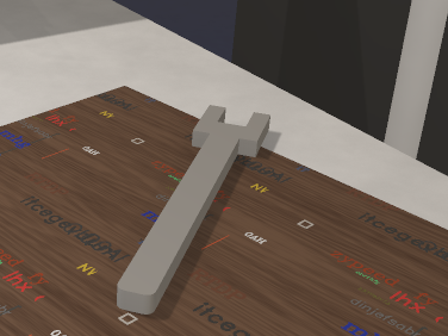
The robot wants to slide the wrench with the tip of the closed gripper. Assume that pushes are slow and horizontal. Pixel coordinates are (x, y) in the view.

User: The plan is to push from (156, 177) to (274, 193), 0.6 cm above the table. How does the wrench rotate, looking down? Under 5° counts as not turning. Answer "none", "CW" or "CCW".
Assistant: CW
